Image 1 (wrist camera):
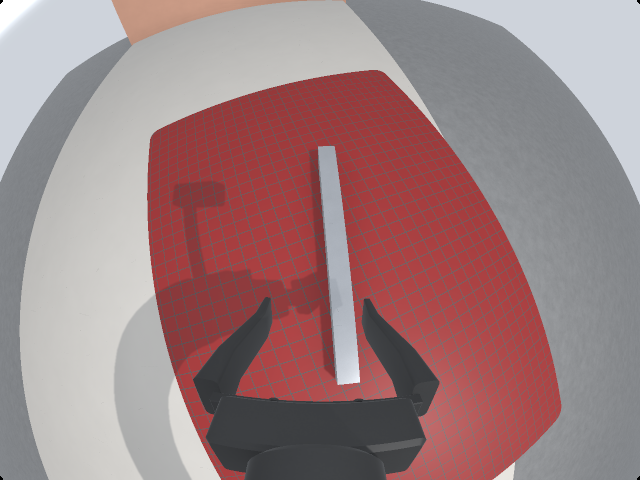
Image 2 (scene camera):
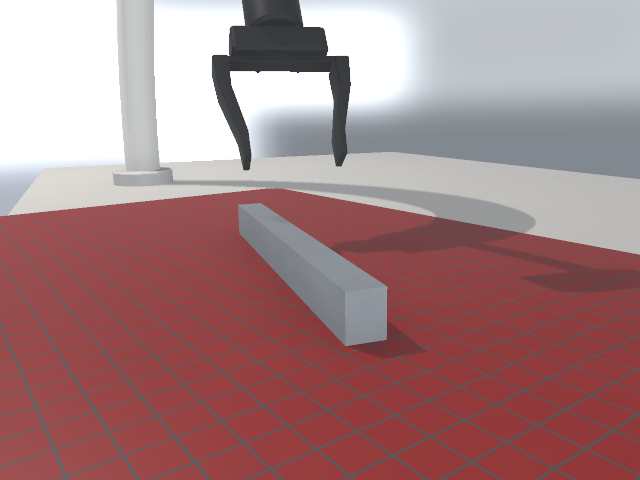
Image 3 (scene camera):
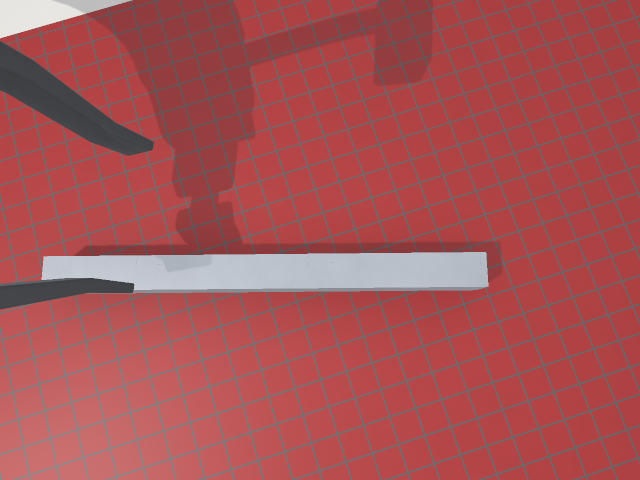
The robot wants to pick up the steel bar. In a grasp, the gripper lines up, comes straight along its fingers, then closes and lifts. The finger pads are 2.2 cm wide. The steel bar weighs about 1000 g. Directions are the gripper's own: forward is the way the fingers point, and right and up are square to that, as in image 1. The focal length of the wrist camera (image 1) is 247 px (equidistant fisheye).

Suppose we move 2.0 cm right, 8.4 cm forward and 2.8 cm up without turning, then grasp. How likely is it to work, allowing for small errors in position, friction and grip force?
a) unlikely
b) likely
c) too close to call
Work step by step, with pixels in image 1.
Open fingertips: (304, 245) and (370, 246)
Their height above the table: 1.3 cm
Way in: clear.
The fingers overlap it by 2.3 cm from their tips.
Width at the pads: 2.2 cm
Once gripped, the pads press on it about 5° from head-on.
Weight: about 1000 g
Center of mass: (336, 251)
The pads can hold that.
Answer: b
